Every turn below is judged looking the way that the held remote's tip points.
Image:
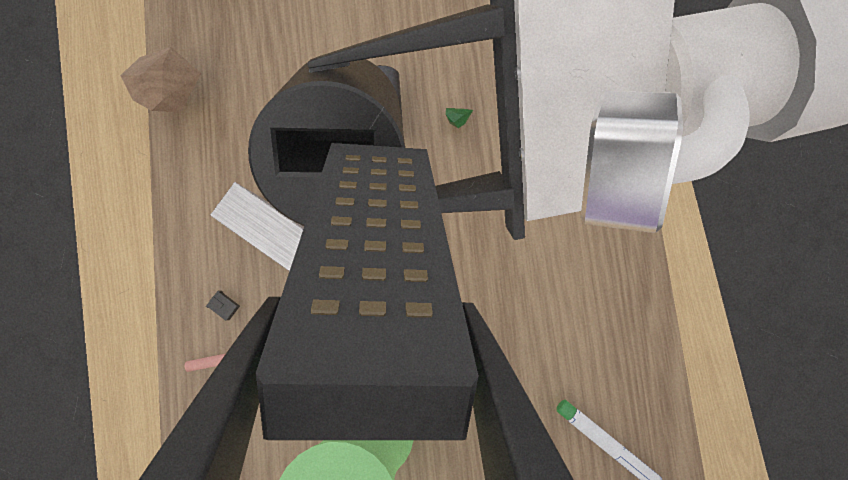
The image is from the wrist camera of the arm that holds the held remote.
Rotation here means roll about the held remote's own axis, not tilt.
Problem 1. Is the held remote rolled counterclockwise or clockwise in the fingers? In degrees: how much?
0 degrees
